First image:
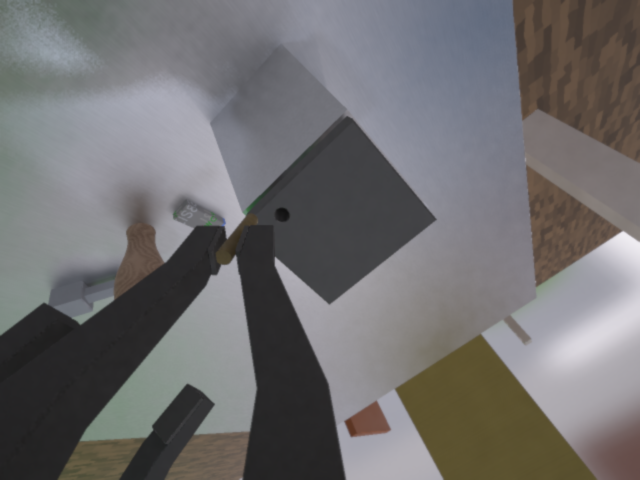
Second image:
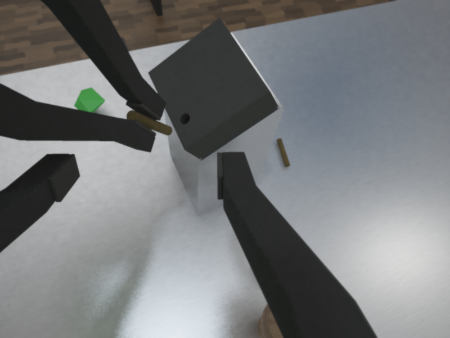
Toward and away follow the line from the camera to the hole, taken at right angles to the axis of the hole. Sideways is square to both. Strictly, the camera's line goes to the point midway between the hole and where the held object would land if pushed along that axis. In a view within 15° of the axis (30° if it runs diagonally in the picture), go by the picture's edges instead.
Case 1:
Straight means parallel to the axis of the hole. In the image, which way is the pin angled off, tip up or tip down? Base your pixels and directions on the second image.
Tip up

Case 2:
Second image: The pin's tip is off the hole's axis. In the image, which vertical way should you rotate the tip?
Down

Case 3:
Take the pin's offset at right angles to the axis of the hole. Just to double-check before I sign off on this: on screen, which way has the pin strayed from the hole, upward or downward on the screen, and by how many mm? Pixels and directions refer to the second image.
Downward, 13.1 mm

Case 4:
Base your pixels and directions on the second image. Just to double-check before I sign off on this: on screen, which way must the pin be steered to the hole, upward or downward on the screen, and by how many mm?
Upward, 13.1 mm

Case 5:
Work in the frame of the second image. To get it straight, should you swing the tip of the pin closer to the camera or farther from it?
closer
